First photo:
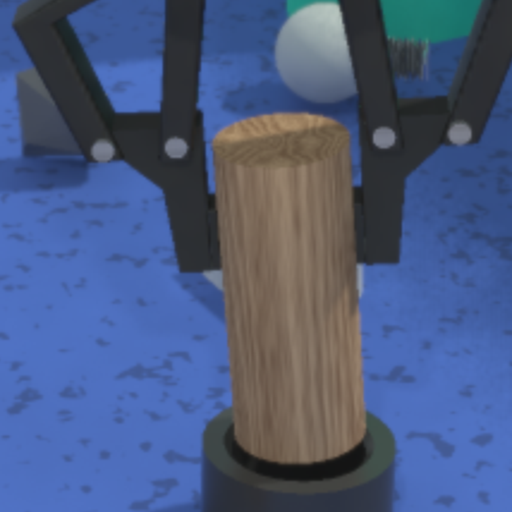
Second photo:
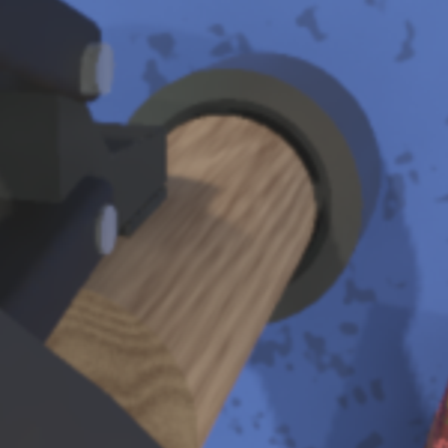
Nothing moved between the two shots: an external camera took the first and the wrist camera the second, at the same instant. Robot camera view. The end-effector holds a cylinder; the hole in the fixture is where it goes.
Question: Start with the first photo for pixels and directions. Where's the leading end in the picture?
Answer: [299, 429]
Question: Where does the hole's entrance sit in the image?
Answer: [298, 442]
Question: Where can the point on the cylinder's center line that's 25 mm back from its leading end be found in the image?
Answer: [293, 327]
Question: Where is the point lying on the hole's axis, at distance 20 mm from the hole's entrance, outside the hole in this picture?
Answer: [301, 360]
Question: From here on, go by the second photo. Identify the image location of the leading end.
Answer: [226, 204]
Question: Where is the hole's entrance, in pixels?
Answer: [231, 201]
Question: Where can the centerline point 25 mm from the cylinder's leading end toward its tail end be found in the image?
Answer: [181, 261]
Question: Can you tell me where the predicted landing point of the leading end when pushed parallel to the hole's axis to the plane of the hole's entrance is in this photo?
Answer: [230, 200]
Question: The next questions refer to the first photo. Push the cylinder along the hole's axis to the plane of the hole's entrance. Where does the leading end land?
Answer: [299, 442]
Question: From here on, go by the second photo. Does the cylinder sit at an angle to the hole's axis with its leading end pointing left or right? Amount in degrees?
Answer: 0°
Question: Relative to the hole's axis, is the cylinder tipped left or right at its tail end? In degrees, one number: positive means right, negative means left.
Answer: 0
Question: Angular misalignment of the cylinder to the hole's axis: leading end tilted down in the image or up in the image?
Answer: Up
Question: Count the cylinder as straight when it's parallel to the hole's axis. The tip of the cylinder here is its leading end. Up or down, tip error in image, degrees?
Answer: Up 5°
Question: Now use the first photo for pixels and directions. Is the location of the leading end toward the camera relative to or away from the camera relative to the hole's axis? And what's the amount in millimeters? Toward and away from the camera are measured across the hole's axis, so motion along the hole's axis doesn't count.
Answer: 0.0 mm
